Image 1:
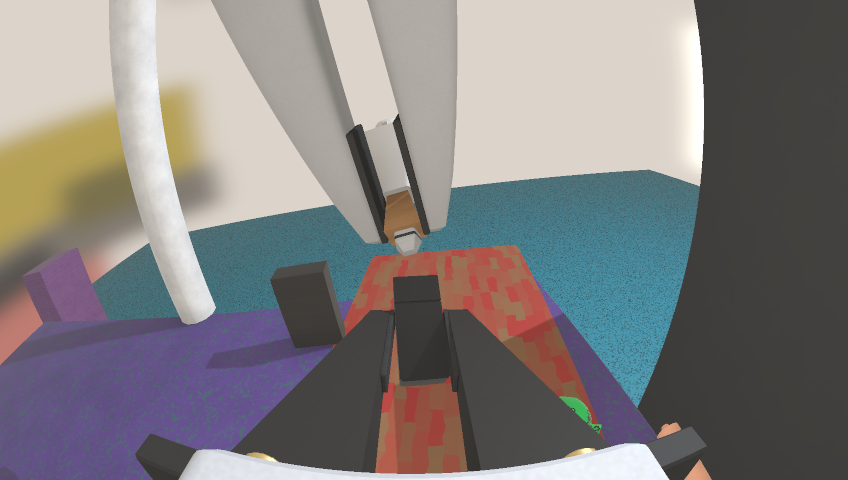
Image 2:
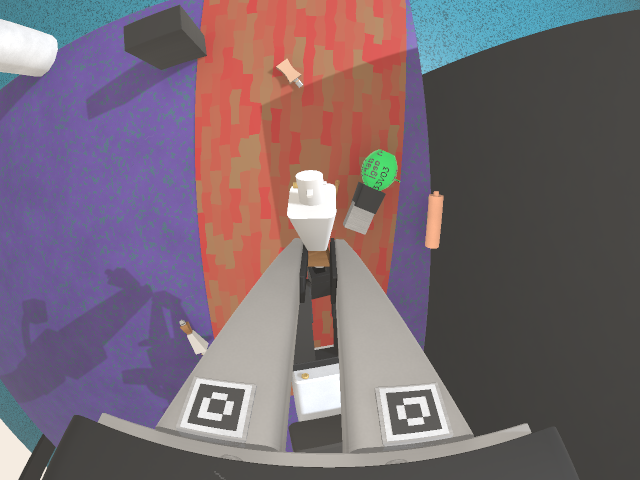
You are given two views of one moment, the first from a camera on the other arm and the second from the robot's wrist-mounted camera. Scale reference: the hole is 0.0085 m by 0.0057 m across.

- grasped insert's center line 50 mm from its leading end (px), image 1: (390, 147)
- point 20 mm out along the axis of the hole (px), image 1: (409, 228)
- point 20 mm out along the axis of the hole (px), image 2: (320, 249)
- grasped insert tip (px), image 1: (409, 252)
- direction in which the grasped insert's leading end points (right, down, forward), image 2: [0.06, 0.58, 0.81]
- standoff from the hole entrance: 8.7 mm
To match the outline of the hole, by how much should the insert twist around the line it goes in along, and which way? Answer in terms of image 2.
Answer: Anticlockwise, 16.9°.
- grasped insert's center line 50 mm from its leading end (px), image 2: (312, 204)
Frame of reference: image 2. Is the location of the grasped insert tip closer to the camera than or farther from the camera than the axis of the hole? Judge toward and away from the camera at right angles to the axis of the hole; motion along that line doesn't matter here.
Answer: closer
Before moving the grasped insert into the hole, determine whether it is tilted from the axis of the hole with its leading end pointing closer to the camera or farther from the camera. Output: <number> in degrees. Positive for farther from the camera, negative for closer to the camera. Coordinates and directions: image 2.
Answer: 0.9
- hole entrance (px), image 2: (319, 268)
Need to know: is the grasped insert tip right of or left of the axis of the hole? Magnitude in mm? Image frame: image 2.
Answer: 0.0 mm
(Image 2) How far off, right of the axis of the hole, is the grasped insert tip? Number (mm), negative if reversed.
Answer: 0.0
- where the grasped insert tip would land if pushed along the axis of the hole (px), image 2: (319, 273)
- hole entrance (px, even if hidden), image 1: (414, 283)
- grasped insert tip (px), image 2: (319, 265)
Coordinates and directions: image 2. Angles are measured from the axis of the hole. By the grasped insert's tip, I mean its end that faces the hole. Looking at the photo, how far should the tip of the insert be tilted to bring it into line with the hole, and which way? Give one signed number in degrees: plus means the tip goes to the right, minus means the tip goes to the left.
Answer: -4.4°
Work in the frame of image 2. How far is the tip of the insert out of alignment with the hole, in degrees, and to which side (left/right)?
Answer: 4.4 degrees, right
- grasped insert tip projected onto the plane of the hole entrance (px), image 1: (411, 278)
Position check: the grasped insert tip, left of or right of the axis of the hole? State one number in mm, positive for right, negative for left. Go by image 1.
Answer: -0.7
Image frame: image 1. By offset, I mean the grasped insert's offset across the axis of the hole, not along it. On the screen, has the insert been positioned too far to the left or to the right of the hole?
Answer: It has been positioned too far to the left.
